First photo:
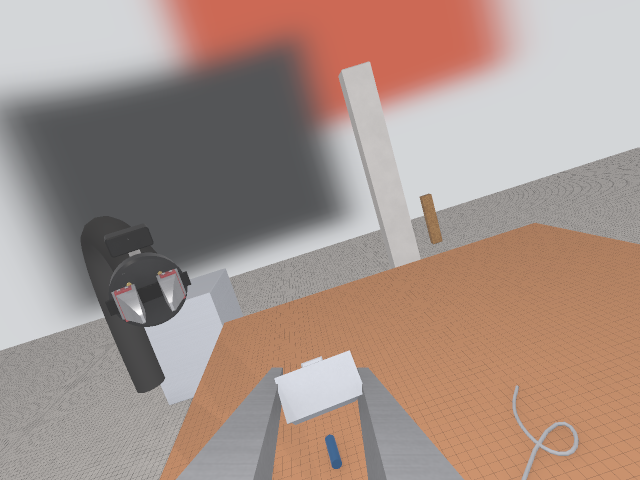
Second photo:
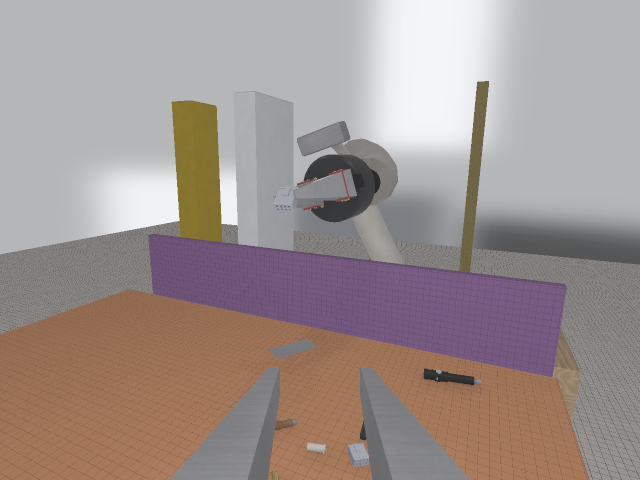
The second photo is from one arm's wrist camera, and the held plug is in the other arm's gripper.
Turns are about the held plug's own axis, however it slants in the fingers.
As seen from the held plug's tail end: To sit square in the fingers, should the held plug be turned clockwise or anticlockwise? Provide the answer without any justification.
Clockwise
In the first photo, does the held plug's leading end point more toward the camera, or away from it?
Away
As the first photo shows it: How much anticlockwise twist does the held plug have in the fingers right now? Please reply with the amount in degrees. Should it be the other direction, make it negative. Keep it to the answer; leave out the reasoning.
20
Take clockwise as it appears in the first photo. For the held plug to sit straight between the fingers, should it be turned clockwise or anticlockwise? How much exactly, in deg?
Clockwise, 20°
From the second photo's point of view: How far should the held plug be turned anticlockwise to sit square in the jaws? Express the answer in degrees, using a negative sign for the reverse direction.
20
